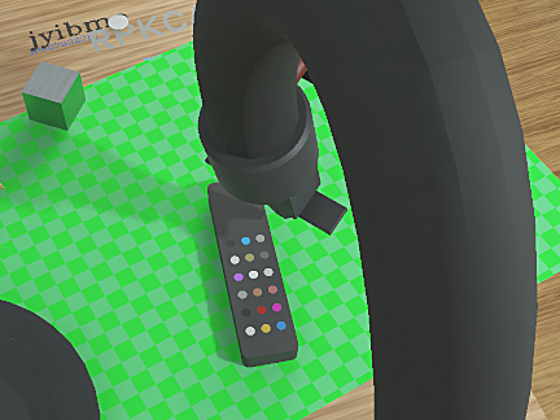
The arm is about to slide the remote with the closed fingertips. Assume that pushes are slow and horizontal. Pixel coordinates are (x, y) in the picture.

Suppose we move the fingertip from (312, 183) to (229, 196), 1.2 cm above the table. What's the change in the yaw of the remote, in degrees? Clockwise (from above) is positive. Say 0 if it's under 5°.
-18
